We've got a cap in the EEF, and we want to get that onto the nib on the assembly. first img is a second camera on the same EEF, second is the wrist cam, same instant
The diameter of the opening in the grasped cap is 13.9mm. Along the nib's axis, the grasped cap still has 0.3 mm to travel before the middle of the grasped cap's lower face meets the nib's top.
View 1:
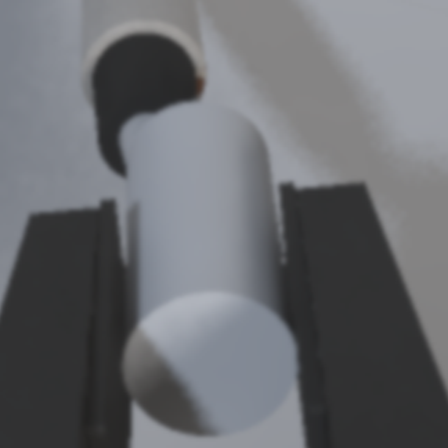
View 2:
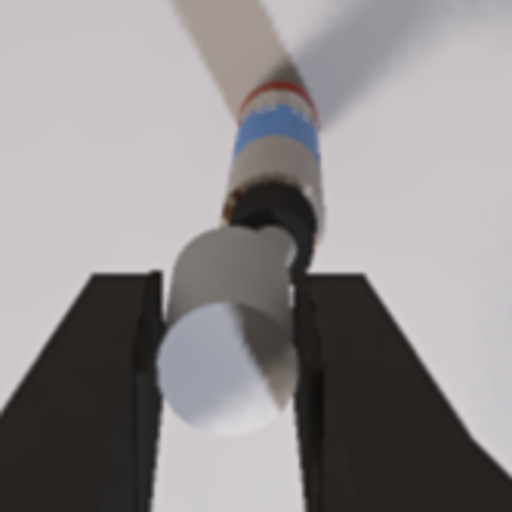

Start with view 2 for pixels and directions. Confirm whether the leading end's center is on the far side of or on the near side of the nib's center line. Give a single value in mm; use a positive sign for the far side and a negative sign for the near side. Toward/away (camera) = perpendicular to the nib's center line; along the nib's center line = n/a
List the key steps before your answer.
View 2: leading end at (230, 282), nib at (270, 268)
View 1: leading end at (198, 164), nib at (151, 183)
Let g be the gap along the axis, d the offset away from view 2's camera, and s the offset to the right in view 2
s ≈ -5.2 mm
In view 2 it looks 2.2 mm out along the axis: 0.27 g + 0.96 d + 0.04 s = 2.2
In view 1 it looks -1.7 mm out along the axis: 0.52 g - 0.85 d - 0.04 s = -1.7
Solving: g = 0.3 mm, d = 2.4 mm
Answer: 2.4
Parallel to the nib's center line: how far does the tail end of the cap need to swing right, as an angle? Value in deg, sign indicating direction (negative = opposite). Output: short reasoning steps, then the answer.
Leading end at (230, 282)
30 mm back along its center line: (228, 355)
If it were straight, that would be at (220, 354)
The difference has a component of 7.9 px right
At about 8.69 px/mm, that's 7.9 / 8.69 = 0.9 mm
Its tail end leans asin(0.9 / 30) = 2° that way, so its leading end points left
Answer: -2
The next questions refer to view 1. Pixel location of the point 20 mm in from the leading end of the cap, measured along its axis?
(204, 269)
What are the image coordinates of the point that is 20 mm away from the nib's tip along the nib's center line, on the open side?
(158, 291)
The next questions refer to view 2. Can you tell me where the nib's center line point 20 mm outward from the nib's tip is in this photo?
(268, 312)
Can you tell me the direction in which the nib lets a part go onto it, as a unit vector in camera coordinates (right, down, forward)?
[0.04, -0.21, 0.98]
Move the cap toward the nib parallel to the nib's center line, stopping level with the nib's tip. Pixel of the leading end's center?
(230, 282)
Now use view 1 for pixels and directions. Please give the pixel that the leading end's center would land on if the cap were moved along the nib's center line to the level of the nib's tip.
(198, 162)
